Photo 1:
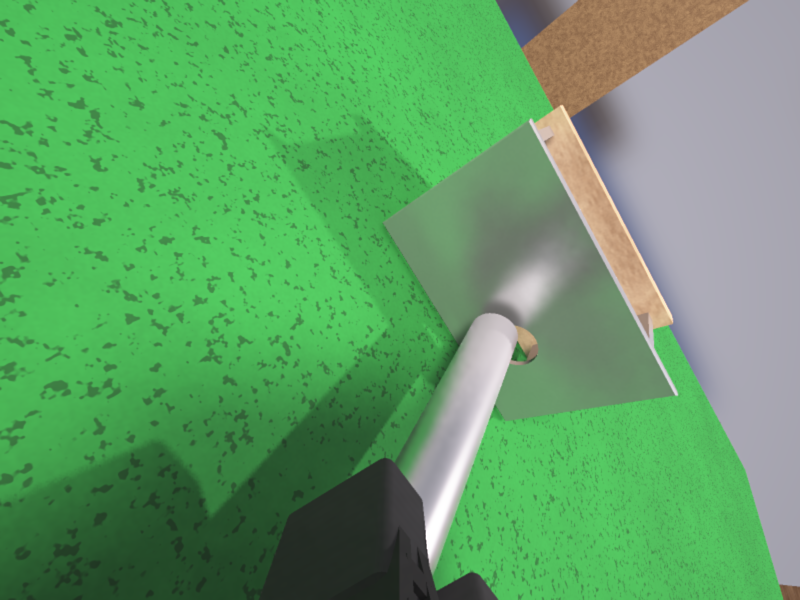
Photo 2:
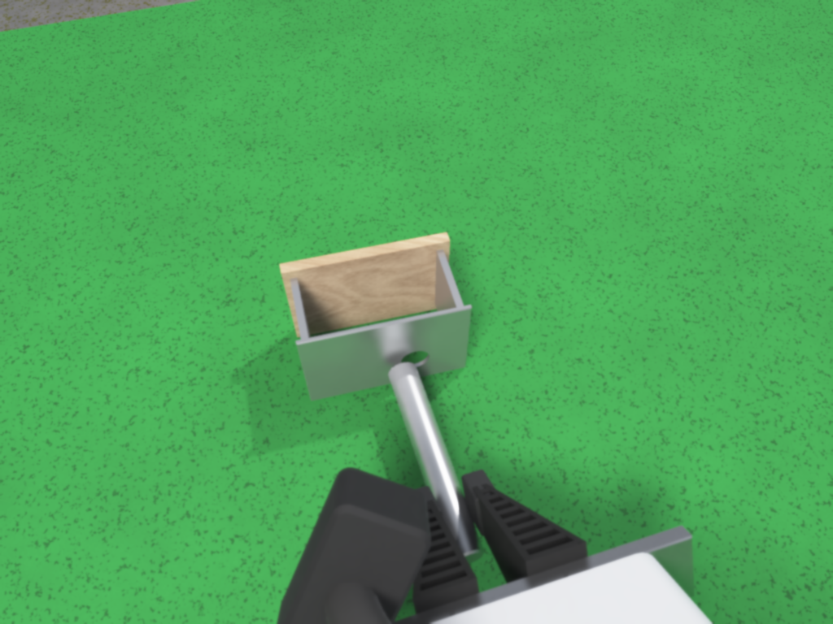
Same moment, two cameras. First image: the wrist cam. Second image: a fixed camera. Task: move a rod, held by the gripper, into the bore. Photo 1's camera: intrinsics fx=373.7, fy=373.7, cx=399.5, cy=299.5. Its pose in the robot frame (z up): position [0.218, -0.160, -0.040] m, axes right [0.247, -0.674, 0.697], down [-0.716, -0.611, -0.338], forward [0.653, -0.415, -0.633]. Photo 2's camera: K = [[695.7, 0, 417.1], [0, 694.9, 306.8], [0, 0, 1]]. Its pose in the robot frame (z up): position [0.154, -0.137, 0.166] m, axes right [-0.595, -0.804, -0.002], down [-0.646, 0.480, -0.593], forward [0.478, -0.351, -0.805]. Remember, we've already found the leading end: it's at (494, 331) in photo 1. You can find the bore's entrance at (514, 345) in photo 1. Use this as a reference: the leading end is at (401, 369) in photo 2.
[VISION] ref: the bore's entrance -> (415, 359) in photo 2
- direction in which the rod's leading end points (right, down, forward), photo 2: [-0.30, -0.76, 0.58]
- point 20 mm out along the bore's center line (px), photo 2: (426, 399)
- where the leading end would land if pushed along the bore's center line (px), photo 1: (497, 326)
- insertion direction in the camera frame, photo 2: [-0.24, -0.78, 0.58]
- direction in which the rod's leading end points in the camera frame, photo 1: [0.44, -0.47, 0.77]
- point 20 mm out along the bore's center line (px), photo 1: (492, 391)
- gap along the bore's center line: 2.7 mm
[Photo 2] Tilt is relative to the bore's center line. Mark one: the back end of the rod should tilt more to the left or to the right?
left
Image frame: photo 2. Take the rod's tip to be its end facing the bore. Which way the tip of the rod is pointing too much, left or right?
It points too much to the left.
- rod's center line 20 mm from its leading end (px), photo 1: (472, 379)
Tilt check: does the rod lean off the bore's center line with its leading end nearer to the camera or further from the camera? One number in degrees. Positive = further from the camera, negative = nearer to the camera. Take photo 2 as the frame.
1
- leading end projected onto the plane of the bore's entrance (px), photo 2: (400, 364)
